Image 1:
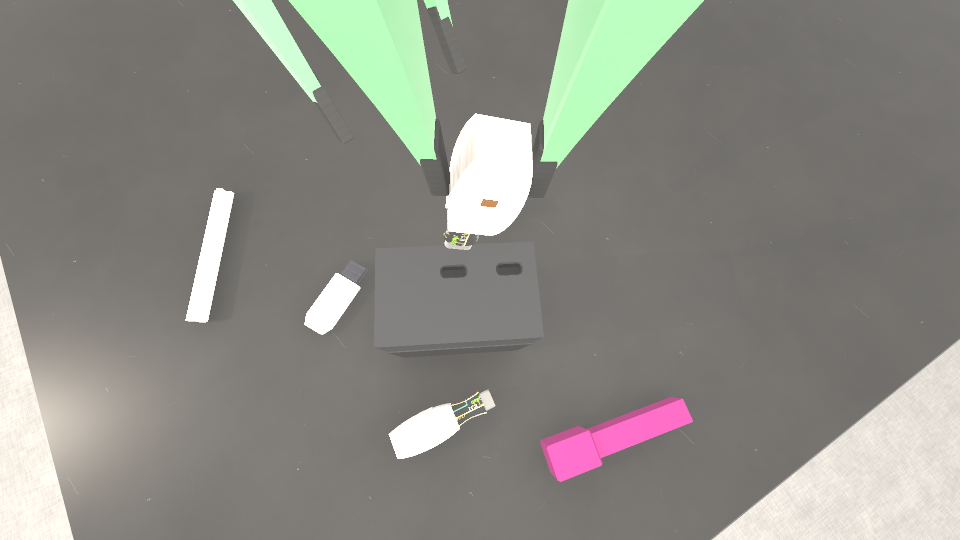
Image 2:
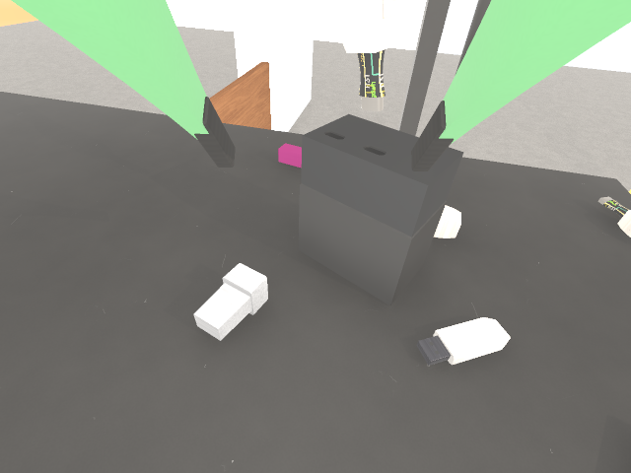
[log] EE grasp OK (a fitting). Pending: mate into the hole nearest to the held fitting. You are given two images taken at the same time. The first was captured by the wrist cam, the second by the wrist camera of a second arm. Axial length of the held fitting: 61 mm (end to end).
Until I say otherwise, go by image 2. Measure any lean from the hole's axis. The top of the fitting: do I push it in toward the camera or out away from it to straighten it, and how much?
In toward the camera, 2 degrees
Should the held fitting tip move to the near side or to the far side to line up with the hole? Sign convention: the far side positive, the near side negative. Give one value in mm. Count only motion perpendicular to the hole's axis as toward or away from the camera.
3
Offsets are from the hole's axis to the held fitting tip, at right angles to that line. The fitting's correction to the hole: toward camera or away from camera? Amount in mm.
Away from camera, 3 mm.
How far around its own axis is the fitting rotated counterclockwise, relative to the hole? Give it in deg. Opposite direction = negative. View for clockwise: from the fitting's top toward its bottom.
-4
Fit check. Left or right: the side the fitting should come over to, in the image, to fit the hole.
Right
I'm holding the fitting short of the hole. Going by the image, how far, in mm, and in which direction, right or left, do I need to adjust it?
4 mm, right
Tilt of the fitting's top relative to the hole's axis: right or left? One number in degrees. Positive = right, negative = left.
-11
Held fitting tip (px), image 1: (457, 244)
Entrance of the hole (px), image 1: (453, 271)
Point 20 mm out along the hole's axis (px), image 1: (452, 257)
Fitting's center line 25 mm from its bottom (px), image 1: (471, 213)
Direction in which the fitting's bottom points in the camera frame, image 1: [-0.23, 0.33, 0.91]
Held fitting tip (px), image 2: (372, 109)
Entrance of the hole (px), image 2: (374, 150)
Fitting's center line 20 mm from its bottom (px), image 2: (370, 59)
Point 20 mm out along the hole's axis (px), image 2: (381, 109)
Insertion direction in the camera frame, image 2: [-0.05, 0.76, 0.65]
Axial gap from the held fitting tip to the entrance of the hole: 21 mm
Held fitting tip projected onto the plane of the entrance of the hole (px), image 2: (365, 152)
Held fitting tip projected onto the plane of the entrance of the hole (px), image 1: (458, 260)
